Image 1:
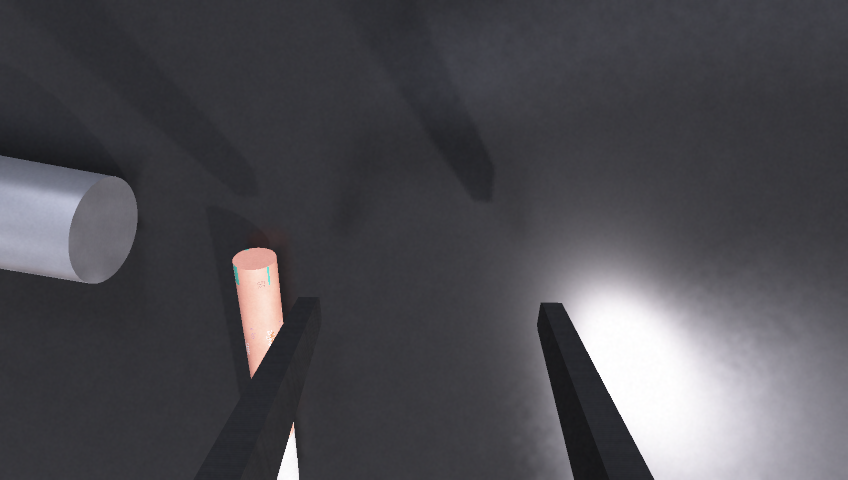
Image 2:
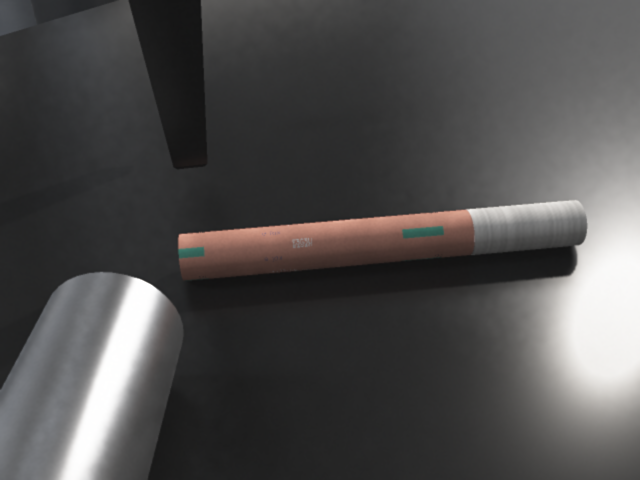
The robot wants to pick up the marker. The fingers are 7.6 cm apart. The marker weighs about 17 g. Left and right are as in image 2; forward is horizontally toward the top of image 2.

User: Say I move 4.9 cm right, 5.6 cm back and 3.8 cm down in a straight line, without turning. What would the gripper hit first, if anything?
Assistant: The marker
